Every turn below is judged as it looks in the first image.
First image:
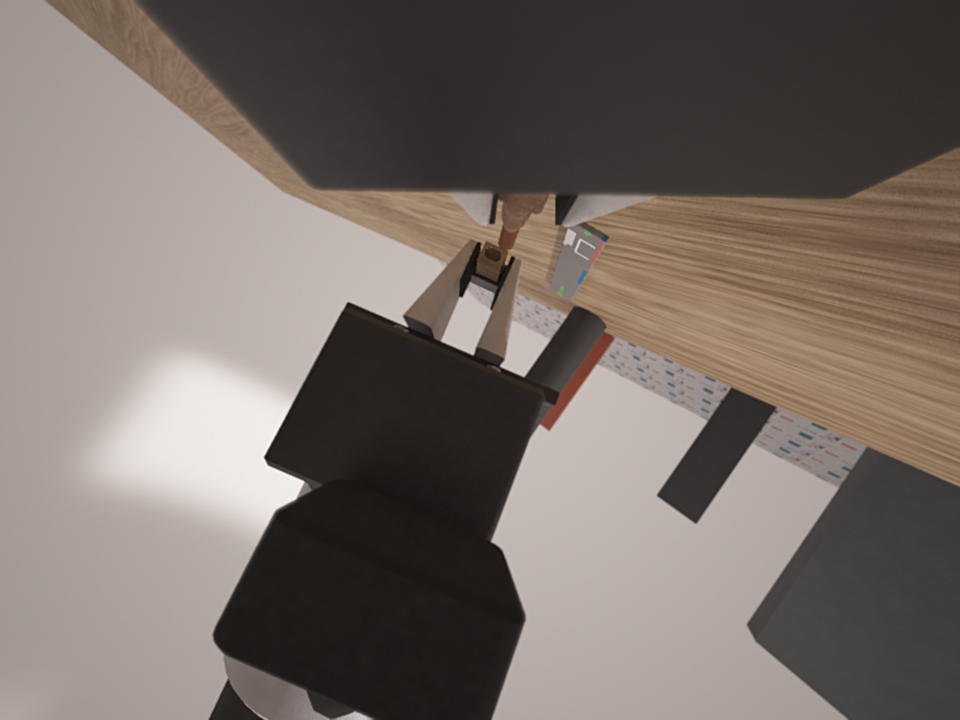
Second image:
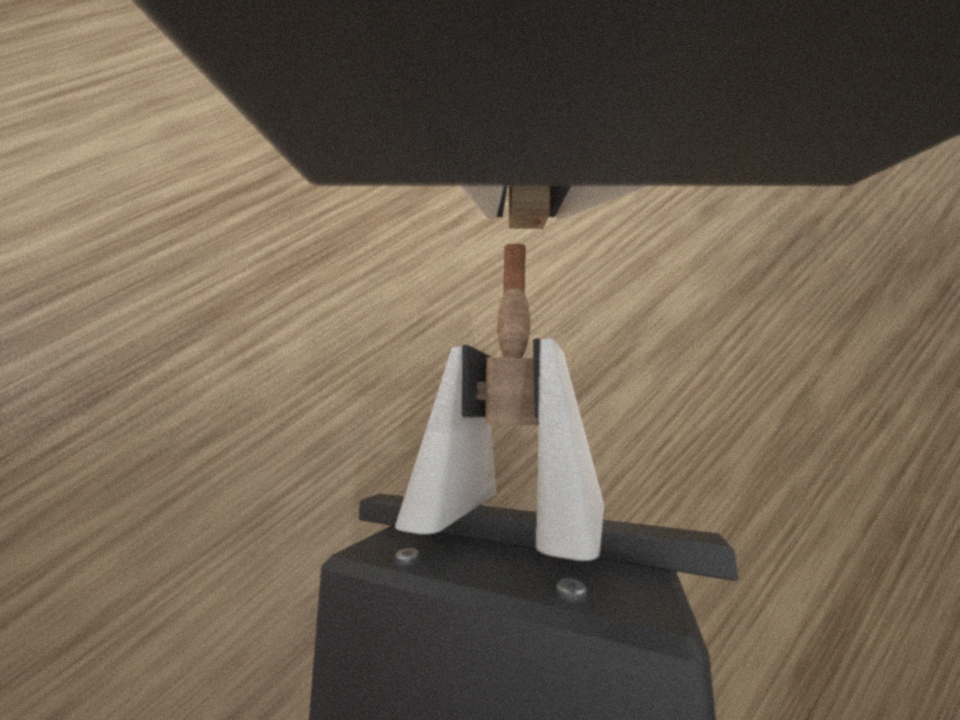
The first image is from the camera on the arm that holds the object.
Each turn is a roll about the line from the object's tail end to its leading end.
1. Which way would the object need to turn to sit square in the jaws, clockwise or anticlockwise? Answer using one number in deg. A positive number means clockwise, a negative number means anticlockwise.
-19.6

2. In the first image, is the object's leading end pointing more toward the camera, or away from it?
away

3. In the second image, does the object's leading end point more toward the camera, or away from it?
away
